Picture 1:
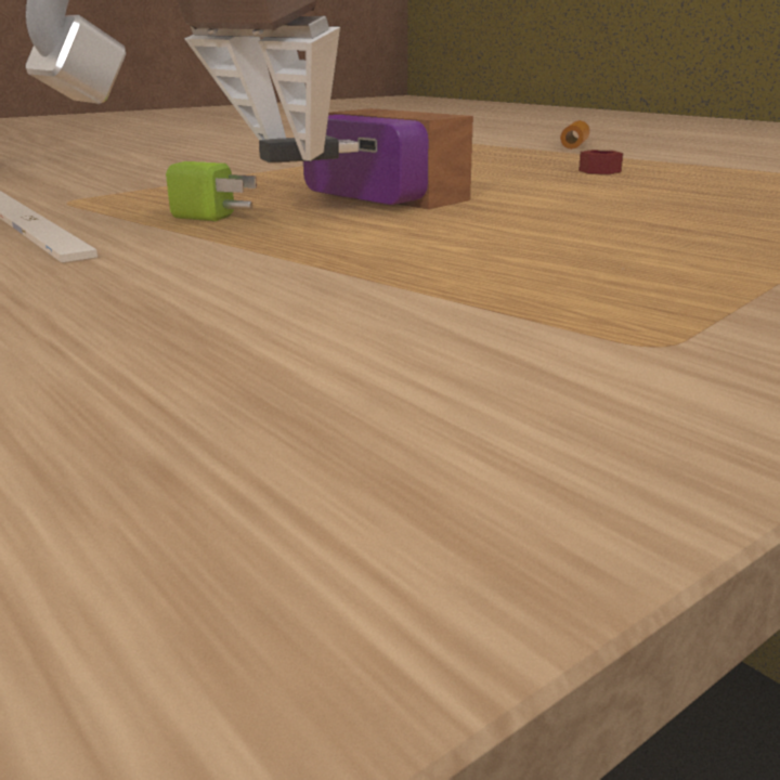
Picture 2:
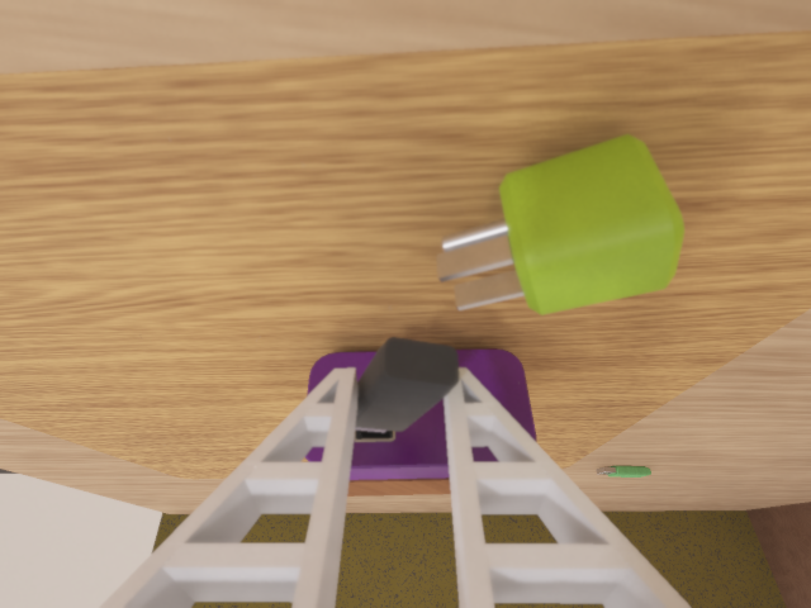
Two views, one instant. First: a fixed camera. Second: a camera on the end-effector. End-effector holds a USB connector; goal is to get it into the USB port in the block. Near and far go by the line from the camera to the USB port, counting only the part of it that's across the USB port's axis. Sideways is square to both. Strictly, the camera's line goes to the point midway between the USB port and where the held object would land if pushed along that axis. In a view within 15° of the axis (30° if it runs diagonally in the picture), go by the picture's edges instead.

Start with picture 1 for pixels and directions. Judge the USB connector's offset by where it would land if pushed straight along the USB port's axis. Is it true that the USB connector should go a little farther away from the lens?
Yes

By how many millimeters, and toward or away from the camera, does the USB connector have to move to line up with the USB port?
1.5 mm away from the camera.

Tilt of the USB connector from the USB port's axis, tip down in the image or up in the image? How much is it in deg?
Down, 3°

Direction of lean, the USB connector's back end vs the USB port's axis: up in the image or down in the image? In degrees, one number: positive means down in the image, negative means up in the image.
-3

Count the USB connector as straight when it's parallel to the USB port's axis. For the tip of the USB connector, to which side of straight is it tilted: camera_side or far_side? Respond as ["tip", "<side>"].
["tip", "camera_side"]

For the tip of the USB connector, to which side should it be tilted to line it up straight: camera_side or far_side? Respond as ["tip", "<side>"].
["tip", "far_side"]

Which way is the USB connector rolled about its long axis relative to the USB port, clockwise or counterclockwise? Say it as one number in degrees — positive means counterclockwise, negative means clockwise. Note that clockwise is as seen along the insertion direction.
-1
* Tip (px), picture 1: [353, 145]
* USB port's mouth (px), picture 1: [367, 144]
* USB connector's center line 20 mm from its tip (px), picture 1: [318, 147]
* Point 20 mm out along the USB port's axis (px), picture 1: [340, 148]
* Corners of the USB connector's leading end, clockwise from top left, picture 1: [349, 139], [358, 142], [358, 151], [349, 148]
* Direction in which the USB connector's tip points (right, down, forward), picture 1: [0.89, -0.18, 0.41]
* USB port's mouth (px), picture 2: [374, 431]
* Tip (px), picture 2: [366, 423]
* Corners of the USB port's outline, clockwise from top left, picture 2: [355, 424], [392, 423], [392, 438], [355, 439]
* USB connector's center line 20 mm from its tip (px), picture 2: [384, 403]
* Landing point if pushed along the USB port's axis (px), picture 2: [370, 433]
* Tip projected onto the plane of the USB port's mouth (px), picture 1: [369, 143]
